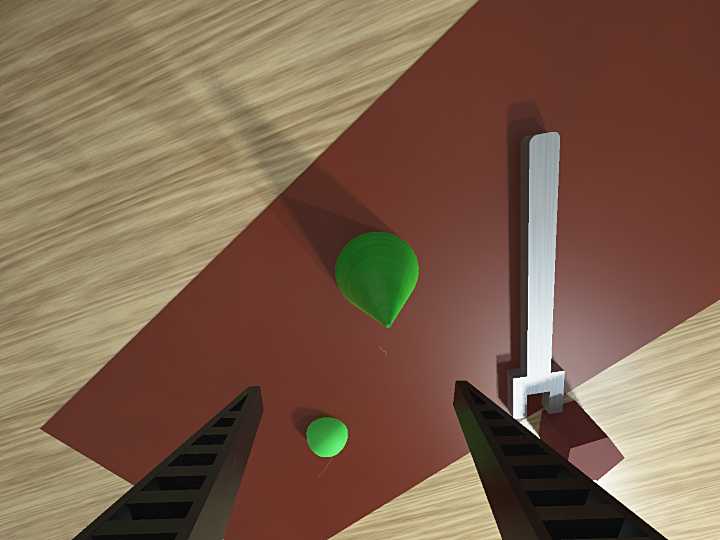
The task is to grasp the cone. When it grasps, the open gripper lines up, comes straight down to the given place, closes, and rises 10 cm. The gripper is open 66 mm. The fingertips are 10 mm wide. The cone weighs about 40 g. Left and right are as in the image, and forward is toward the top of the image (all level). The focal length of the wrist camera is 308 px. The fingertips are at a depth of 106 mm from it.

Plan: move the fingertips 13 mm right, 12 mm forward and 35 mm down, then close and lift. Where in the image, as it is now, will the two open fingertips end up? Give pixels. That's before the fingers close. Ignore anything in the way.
(311, 315) and (461, 312)

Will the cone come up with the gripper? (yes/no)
yes
